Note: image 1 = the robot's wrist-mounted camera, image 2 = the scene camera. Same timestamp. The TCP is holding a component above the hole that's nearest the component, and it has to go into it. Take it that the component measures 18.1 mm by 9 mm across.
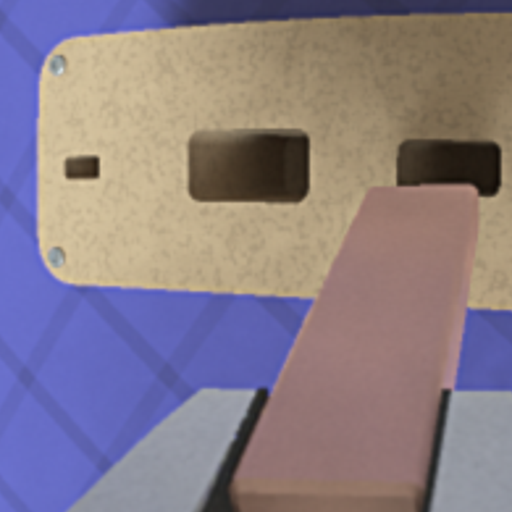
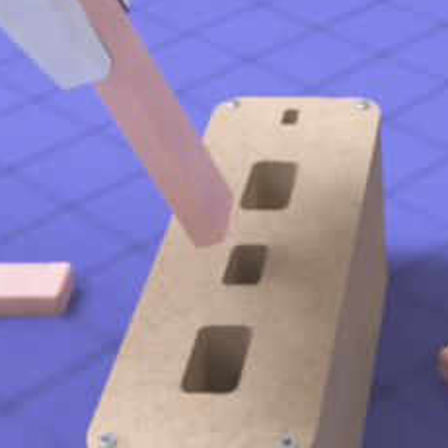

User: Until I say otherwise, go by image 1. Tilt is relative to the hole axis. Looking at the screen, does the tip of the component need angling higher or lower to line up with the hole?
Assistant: Lower
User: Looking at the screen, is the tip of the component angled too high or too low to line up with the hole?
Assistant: Too high
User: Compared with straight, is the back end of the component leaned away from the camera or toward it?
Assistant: Toward the camera
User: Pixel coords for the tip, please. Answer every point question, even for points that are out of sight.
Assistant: (423, 210)
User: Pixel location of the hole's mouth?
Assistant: (448, 168)
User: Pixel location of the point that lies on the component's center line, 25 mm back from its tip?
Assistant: (402, 274)
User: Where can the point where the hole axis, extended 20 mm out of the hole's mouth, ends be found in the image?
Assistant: (409, 167)
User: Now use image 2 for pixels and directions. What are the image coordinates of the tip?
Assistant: (215, 222)
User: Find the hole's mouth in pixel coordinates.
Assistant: (245, 264)
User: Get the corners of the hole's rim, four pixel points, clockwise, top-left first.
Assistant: (233, 244), (270, 244), (258, 285), (220, 285)
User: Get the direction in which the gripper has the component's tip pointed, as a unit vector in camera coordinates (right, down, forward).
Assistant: [0.35, 0.77, 0.54]
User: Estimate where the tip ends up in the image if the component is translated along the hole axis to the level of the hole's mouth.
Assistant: (219, 263)
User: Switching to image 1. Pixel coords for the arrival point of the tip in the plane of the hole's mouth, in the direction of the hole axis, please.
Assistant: (446, 207)
